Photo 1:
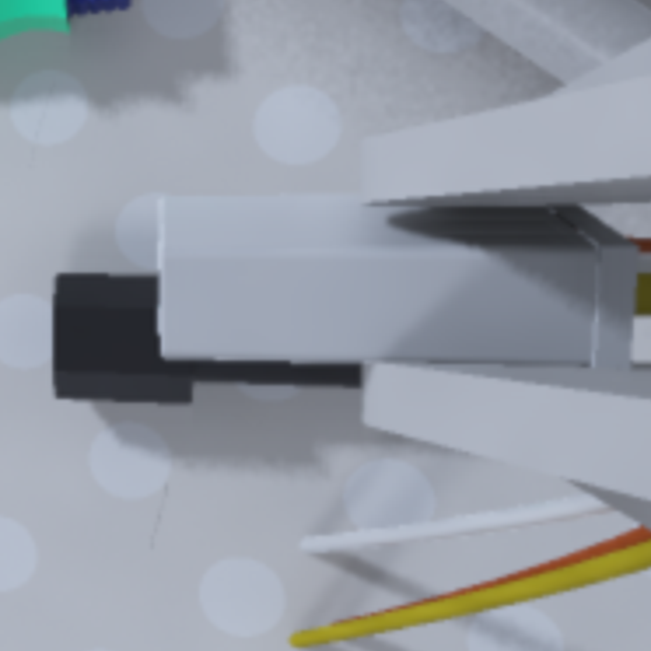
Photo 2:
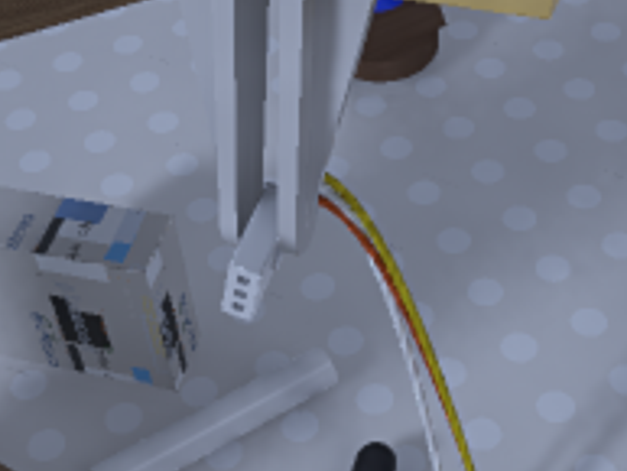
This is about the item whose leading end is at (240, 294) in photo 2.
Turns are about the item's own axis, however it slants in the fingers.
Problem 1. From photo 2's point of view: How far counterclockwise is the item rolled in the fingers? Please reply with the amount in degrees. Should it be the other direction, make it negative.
-13
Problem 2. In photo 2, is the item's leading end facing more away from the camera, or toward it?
toward
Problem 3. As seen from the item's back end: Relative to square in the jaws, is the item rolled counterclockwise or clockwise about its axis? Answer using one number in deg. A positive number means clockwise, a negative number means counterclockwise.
-13
